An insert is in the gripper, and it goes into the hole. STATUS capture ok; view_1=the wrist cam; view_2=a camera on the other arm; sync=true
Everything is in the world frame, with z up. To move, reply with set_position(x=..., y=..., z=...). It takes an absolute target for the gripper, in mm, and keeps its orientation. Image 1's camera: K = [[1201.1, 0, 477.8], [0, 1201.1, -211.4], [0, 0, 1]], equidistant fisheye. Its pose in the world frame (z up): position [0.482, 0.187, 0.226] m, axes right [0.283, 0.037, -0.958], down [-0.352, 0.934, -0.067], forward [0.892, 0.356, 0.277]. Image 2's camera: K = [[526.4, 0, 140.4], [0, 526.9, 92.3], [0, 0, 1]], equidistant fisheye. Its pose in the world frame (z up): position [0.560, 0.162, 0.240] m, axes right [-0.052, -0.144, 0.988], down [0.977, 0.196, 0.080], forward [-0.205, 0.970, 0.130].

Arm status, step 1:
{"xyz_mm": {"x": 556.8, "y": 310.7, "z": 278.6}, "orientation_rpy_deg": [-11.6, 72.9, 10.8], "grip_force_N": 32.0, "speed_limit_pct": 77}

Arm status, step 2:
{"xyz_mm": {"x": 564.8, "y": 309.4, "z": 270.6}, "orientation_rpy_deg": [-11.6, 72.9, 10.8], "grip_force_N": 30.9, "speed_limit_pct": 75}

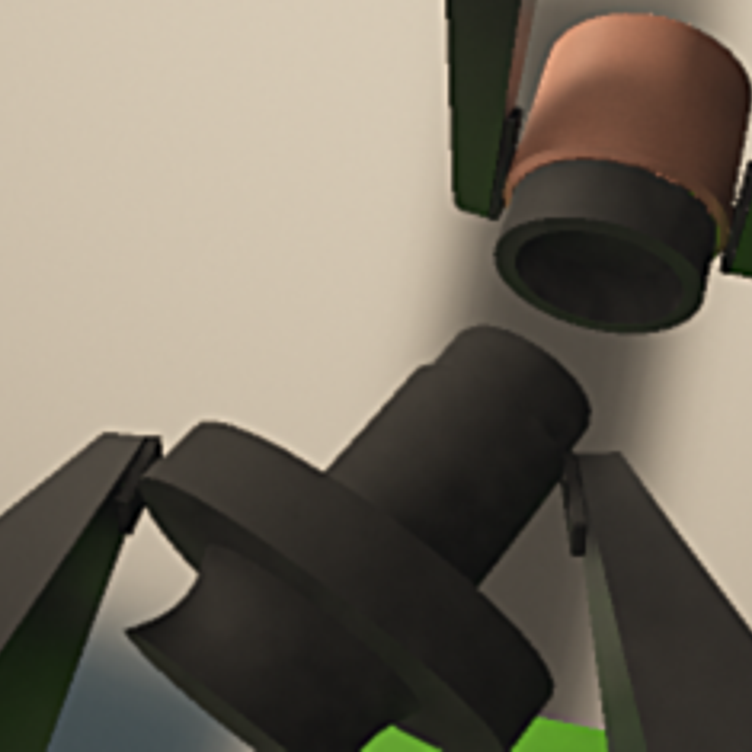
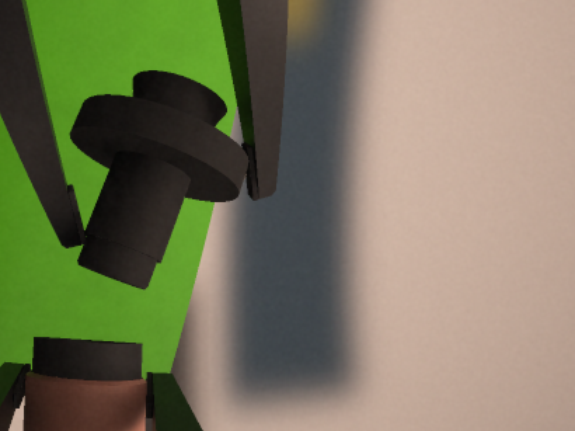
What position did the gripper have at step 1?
{"x": 556.8, "y": 310.7, "z": 278.6}
